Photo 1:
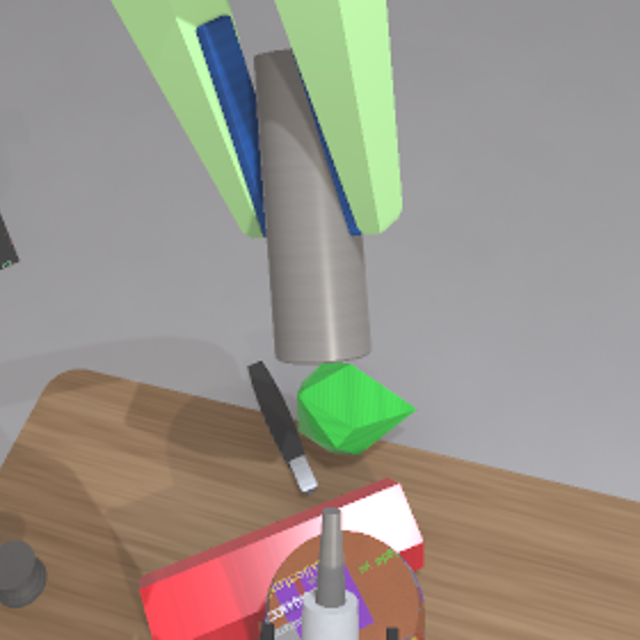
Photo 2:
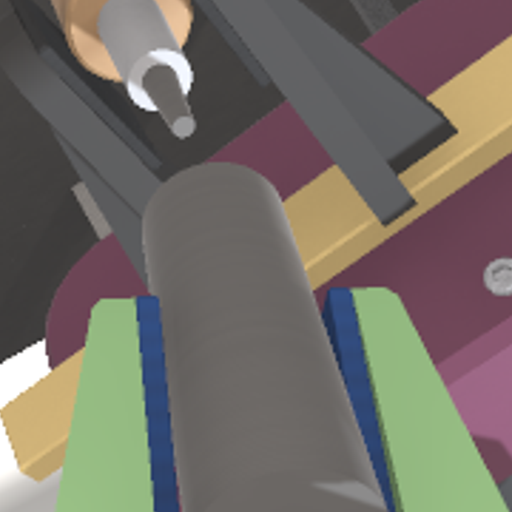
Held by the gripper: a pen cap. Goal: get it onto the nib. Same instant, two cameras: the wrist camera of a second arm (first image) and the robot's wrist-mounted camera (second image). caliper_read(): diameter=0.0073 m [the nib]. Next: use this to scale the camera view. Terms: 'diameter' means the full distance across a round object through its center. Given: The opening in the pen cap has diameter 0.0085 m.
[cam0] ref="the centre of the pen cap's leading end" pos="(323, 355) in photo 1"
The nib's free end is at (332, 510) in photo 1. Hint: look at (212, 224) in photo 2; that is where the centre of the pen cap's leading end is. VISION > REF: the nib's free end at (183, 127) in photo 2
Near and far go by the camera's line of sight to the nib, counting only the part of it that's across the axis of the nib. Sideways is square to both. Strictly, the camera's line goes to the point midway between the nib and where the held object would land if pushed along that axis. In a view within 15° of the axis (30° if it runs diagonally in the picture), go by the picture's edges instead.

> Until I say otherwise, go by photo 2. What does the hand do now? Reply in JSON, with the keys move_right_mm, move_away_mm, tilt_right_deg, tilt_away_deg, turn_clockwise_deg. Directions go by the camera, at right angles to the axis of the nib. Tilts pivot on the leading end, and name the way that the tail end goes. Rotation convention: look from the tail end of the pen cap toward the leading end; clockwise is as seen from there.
{"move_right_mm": 1.5, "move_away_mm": 0.8, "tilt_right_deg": 6, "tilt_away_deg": 3, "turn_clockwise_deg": 0}
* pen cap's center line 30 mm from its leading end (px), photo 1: (304, 106)
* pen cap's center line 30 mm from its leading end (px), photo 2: (271, 469)
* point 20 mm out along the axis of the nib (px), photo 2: (239, 235)
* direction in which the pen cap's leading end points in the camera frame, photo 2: [-0.03, -0.58, 0.82]
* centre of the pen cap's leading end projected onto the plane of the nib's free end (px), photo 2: (165, 127)
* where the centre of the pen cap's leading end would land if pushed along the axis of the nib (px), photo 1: (320, 506)
